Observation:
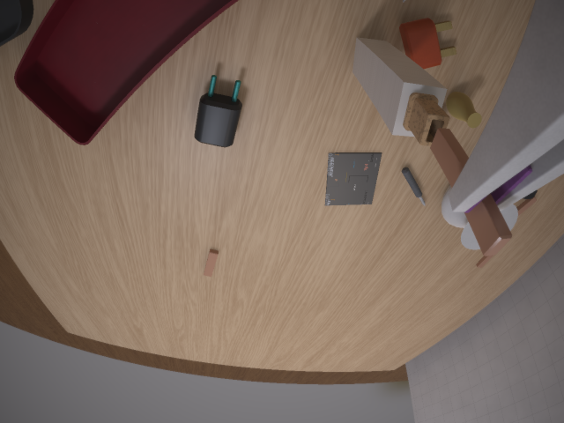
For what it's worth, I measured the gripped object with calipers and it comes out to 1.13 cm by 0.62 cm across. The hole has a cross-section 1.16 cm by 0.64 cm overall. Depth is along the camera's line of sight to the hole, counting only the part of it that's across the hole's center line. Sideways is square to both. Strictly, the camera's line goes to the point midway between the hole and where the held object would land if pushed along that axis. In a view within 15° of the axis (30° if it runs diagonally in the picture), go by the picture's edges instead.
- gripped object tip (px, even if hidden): x=439, y=137
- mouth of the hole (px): x=435, y=131
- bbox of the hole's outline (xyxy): [425, 119, 444, 142]
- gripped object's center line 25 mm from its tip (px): x=464, y=180
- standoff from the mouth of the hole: 8.6 mm
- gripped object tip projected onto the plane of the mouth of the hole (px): x=431, y=127
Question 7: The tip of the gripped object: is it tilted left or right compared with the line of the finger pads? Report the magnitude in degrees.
3 degrees left
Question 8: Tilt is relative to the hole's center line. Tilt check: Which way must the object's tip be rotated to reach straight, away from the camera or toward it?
The tip must be rotated 7° away from the camera.
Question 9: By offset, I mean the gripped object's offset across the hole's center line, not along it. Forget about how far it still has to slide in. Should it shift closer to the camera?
No
